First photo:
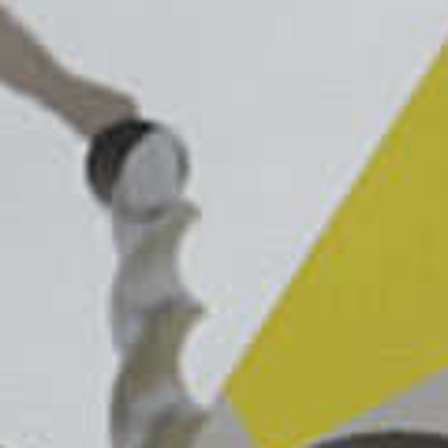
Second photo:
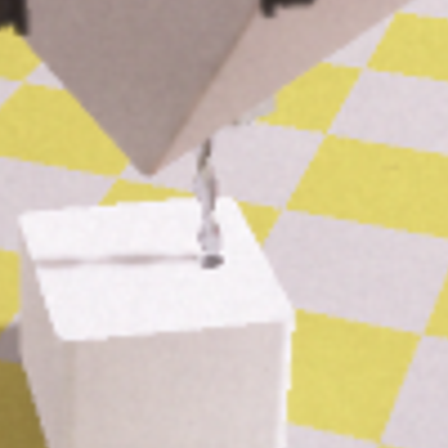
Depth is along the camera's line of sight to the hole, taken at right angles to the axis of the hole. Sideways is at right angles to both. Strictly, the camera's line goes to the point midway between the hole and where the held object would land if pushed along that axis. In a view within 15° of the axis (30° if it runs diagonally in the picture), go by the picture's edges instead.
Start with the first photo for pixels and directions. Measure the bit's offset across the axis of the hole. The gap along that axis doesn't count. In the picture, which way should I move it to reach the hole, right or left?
left
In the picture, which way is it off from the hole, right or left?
right
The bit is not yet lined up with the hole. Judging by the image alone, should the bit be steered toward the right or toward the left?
Toward the left
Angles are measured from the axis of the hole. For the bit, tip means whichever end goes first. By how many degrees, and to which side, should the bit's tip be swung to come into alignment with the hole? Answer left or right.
9 degrees, left
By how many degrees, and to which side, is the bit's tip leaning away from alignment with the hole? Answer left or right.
9 degrees, right
